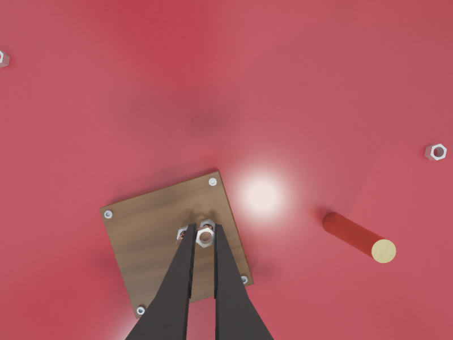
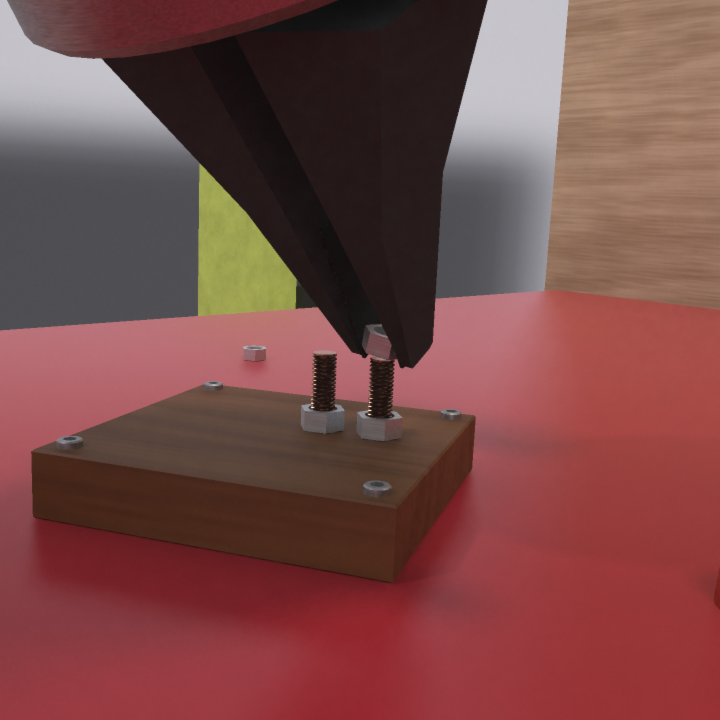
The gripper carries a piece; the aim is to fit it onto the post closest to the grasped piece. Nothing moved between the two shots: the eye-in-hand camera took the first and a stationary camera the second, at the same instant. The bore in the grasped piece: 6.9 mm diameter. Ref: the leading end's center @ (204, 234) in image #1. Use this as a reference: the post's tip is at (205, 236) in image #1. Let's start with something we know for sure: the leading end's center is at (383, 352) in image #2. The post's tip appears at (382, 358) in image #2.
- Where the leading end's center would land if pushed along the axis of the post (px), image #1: (204, 234)
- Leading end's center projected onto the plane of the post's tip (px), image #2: (382, 357)
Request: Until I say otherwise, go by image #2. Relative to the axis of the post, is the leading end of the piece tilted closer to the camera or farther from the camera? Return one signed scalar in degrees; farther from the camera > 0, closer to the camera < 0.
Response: 8
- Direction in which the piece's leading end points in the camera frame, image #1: [-0.21, -0.07, 0.98]
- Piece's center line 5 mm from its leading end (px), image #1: (205, 237)
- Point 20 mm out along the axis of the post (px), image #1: (202, 248)
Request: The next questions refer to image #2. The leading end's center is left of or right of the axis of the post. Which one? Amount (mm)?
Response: 0 mm
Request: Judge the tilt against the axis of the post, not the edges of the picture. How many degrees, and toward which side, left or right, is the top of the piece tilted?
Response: 10 degrees, right
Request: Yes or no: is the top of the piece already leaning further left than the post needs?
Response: no
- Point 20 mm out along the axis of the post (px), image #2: (386, 271)
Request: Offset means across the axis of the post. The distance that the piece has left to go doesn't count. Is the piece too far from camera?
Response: Yes
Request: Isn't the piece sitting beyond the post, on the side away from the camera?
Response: Yes
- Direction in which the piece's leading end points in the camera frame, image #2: [-0.21, 0.93, 0.32]
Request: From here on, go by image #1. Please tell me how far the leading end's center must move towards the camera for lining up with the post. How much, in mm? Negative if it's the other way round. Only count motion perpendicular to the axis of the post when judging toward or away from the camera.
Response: -1
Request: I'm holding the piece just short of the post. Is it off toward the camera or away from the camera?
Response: It's off toward the camera.
